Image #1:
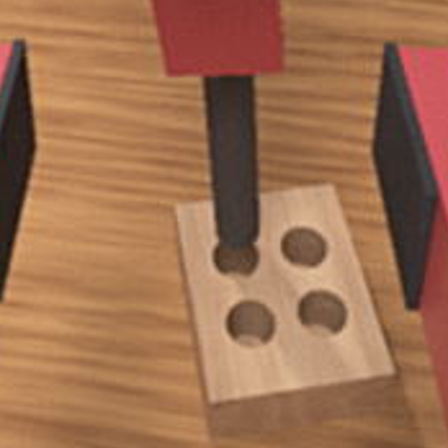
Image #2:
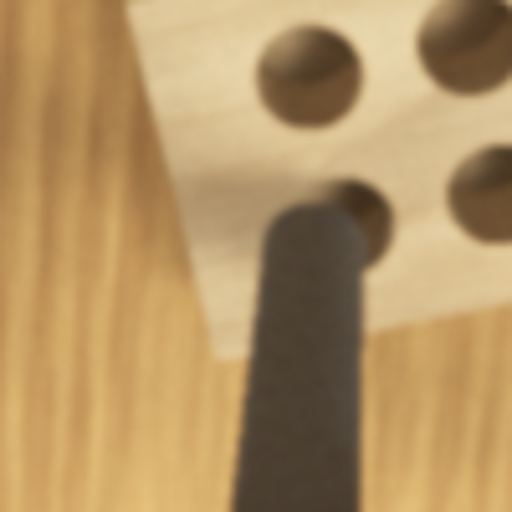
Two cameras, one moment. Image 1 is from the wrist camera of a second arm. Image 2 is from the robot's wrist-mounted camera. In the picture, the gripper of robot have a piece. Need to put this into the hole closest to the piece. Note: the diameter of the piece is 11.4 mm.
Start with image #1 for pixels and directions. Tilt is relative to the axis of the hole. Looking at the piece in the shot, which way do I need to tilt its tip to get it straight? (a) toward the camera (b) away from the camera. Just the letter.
b
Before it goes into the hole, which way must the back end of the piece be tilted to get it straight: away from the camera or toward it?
The back end must be tilted 2° toward the camera.
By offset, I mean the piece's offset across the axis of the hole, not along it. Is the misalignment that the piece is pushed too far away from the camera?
Yes
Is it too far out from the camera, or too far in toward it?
Too far out from the camera, 3.4 mm.
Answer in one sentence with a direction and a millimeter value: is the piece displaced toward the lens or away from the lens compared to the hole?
It is displaced 3.4 mm away from the lens.
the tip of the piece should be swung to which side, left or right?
left
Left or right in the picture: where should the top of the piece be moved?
Right
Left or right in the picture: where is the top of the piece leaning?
Left
